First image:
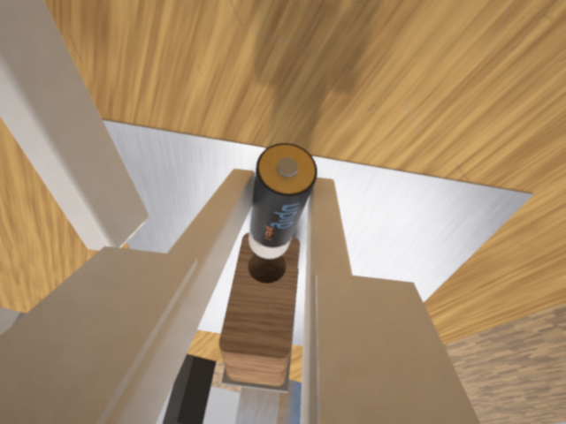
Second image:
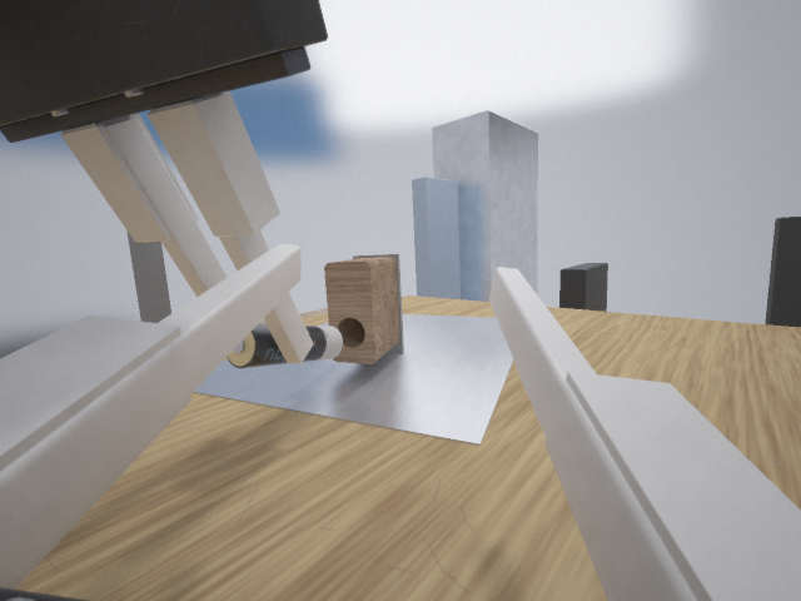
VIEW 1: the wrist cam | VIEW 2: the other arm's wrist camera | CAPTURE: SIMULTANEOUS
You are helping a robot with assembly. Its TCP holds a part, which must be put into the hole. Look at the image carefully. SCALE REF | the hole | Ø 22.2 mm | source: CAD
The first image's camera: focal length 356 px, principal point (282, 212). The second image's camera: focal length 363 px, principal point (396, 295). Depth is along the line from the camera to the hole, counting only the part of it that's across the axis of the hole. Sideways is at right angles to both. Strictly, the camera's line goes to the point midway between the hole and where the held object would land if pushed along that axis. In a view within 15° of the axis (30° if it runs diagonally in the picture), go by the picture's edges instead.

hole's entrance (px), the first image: (267, 266)
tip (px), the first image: (269, 239)
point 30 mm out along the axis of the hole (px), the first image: (267, 236)
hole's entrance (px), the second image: (351, 332)
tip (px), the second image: (329, 342)
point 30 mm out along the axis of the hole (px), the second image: (329, 344)
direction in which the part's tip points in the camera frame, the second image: [0.44, 0.09, 0.90]
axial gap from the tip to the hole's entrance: 28.7 mm
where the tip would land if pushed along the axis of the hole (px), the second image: (349, 331)
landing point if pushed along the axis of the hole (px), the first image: (268, 267)

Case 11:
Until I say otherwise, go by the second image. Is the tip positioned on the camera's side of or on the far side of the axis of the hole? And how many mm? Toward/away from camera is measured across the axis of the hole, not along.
far side, 0.5 mm

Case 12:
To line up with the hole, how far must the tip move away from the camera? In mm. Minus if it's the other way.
-0.5

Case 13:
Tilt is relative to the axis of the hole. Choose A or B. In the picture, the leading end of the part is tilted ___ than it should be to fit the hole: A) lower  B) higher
A

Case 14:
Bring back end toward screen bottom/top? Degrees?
Toward screen bottom, 16°

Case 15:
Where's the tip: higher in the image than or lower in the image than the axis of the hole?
higher

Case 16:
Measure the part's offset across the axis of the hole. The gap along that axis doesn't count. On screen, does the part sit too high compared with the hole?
Yes

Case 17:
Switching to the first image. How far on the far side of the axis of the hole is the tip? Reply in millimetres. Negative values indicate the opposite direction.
-1.0

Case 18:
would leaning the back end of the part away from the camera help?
yes

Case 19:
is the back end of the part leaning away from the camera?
no
